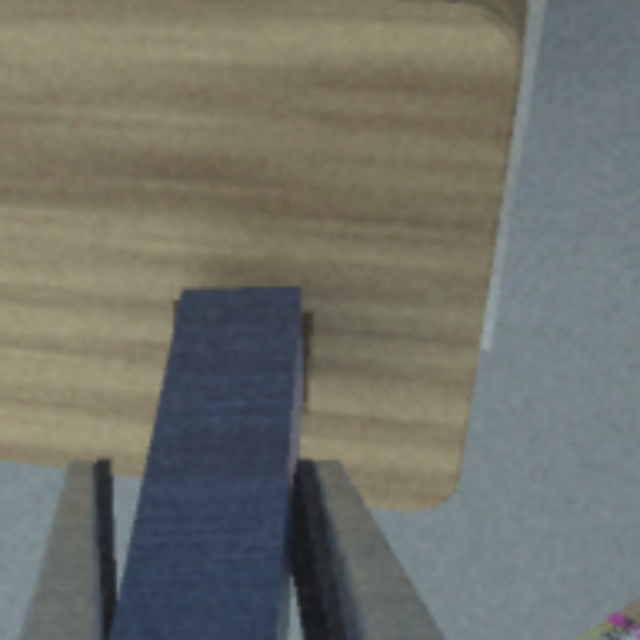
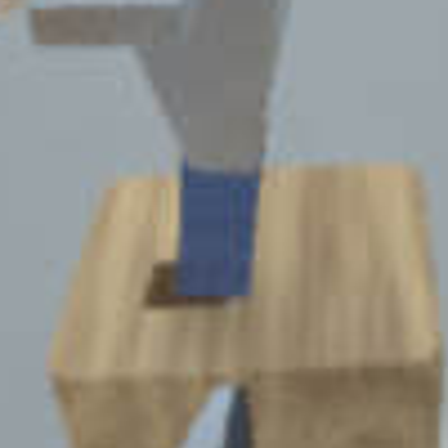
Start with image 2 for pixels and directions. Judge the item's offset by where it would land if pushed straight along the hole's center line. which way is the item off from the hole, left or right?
right
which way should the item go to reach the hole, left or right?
left
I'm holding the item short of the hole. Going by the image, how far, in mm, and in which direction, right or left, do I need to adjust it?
5.0 mm, left
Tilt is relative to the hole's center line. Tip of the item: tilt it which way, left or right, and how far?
8° to the right
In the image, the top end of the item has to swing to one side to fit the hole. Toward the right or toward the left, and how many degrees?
Toward the left, 8°
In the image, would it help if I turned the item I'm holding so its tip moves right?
Yes
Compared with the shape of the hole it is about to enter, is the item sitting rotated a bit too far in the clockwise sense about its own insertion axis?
No
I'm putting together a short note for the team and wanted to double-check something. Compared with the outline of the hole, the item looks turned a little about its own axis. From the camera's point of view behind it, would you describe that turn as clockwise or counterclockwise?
Counterclockwise
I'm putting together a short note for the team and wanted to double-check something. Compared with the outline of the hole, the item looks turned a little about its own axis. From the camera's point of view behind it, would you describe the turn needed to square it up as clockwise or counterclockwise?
Clockwise
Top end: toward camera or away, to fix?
away
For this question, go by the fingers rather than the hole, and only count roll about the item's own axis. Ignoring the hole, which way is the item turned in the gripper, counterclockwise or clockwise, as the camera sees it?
It's turned counterclockwise in the gripper.
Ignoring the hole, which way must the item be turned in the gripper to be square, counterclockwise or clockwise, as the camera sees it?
It must be turned clockwise in the gripper.
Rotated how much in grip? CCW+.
+7°
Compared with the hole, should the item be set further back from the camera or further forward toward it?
Further back
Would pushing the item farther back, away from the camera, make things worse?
No
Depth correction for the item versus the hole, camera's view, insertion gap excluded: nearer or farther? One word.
farther
